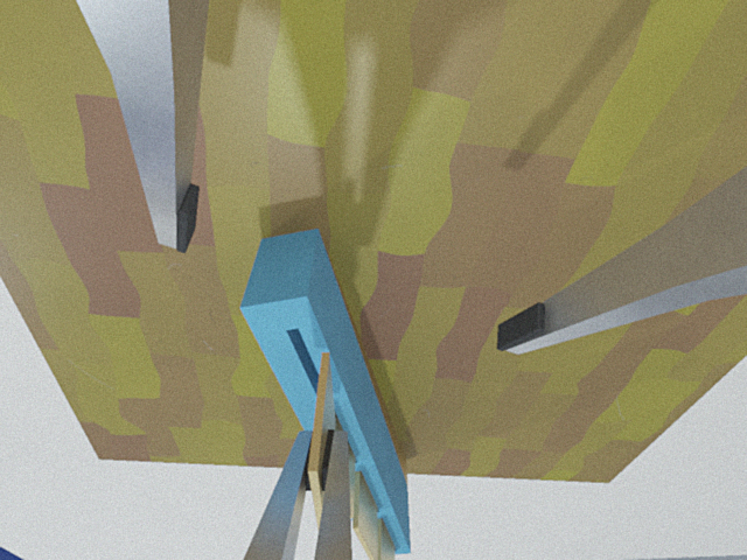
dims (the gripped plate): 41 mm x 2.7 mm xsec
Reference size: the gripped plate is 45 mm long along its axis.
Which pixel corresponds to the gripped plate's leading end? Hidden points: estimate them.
(329,388)
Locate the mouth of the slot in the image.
(309,367)
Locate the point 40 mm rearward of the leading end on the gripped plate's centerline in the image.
(319,490)
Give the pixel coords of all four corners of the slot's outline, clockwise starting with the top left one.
(285,330), (298,328), (329,399), (318,401)
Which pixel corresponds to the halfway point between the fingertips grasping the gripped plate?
(324,439)
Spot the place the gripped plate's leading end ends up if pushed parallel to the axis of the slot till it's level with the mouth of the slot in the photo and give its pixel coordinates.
(331,366)
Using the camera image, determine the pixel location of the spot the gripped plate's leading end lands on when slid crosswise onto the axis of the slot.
(306,389)
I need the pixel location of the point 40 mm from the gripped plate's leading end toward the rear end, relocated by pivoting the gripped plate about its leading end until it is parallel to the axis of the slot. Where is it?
(319,490)
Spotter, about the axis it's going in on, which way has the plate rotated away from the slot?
Clockwise
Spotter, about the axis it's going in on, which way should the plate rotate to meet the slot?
Counterclockwise
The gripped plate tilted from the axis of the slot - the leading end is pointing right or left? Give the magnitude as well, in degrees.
0°
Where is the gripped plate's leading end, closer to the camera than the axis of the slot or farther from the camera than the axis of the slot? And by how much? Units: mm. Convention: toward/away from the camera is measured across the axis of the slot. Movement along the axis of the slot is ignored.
closer, 1.7 mm
